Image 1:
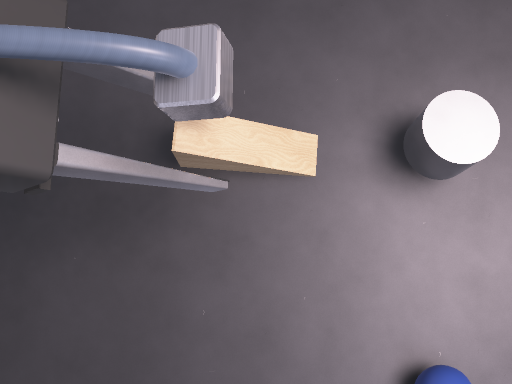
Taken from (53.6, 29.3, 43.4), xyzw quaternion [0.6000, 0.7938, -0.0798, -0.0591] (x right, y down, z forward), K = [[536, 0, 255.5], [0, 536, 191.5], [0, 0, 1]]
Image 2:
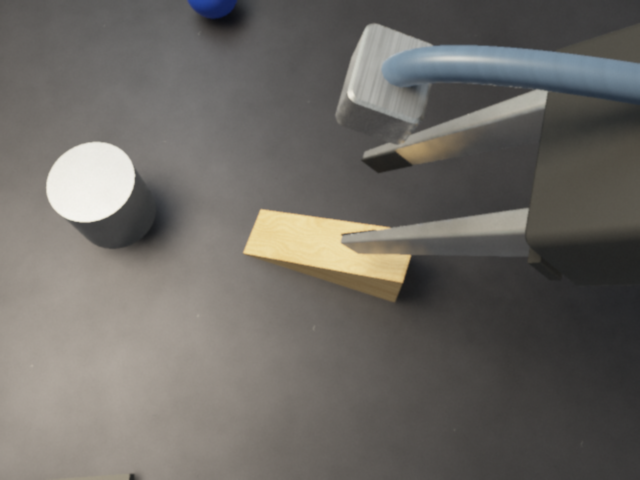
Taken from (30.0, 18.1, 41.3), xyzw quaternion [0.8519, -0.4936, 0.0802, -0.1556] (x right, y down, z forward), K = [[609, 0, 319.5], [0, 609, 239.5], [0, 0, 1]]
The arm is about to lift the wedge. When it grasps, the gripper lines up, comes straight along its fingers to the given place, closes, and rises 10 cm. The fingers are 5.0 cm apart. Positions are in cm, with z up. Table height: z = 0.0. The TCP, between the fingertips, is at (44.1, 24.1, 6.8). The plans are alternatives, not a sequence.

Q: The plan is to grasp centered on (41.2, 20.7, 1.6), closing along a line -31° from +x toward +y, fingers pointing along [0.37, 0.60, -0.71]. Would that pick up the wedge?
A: No

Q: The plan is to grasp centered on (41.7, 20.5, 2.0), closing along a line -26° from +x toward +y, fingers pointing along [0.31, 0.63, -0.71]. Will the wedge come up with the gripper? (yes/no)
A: no

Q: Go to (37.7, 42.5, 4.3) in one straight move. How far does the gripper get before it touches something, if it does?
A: About 14.8 cm

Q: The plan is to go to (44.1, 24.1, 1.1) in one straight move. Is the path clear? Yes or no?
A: No
